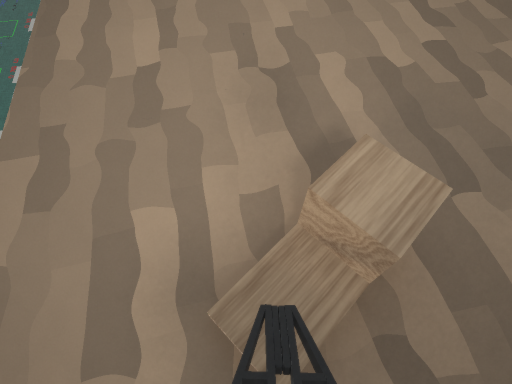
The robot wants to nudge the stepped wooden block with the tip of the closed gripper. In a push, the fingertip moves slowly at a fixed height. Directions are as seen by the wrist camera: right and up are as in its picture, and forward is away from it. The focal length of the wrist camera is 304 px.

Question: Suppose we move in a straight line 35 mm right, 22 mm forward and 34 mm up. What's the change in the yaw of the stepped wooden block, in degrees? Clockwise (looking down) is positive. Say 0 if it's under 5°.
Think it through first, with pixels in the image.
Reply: The push goes from (277, 308) to (353, 213).
In the image, it goes mostly up.
The center of mass is at (343, 237). Projected to the push's height, it's at (353, 221).
The push's line passes through the center of mass.
Pushing up, through the center of mass, slides it with almost no turn.
Answer: 0
